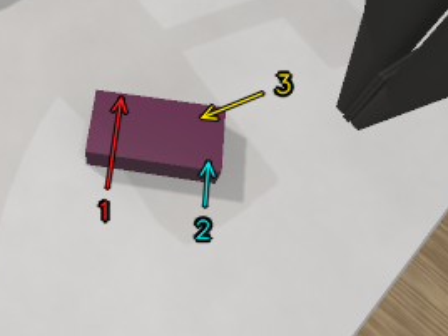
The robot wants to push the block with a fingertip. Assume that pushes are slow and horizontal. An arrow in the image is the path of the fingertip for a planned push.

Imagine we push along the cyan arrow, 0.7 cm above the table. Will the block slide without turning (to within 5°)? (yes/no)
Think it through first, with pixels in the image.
The push goes from (205, 206) to (208, 162).
In the image, it goes mostly up.
The center of mass is at (155, 136).
The push's line passes right of the center of mass.
Pushing up, right of the center of mass, turns it counterclockwise.
Answer: no
